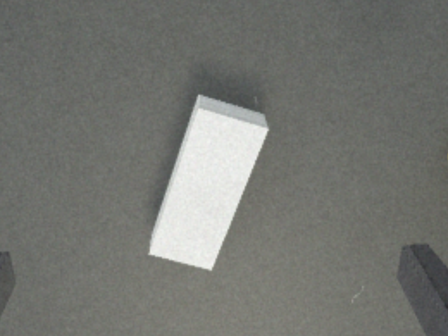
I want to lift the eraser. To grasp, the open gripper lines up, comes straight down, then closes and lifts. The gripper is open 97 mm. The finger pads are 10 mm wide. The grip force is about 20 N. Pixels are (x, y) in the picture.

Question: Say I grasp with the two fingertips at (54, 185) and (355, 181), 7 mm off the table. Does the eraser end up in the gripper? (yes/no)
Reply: yes
